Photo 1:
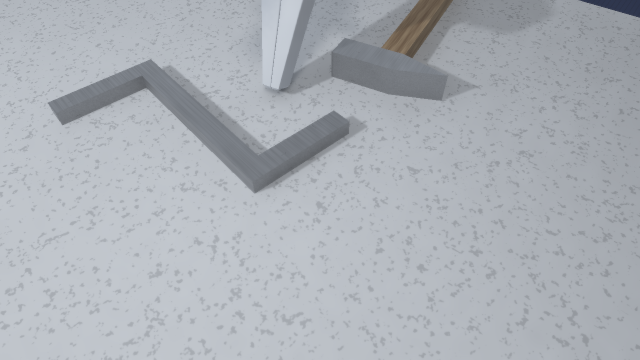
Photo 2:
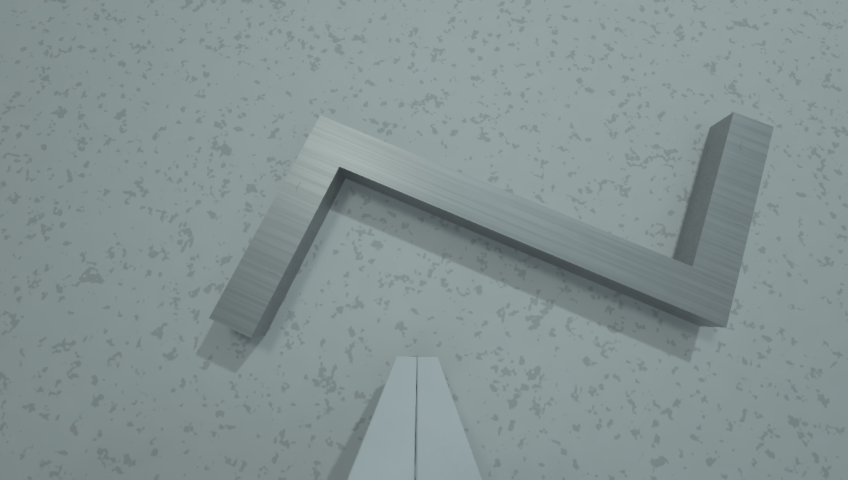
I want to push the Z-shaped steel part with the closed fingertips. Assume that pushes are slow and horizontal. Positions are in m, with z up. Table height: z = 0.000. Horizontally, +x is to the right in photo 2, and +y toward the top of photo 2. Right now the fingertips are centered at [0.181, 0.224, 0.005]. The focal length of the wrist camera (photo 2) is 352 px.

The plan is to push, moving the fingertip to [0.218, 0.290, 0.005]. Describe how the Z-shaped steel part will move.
It slides along with almost no turn.
